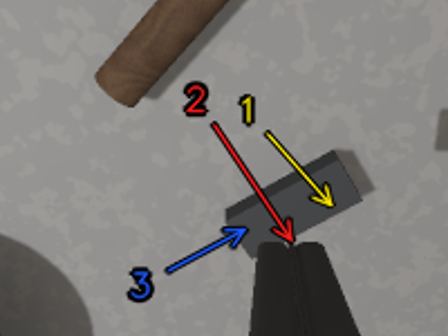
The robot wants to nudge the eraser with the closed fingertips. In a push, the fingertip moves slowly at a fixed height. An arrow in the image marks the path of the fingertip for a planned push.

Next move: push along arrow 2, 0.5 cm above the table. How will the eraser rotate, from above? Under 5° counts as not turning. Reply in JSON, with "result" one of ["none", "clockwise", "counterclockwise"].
{"result": "counterclockwise"}
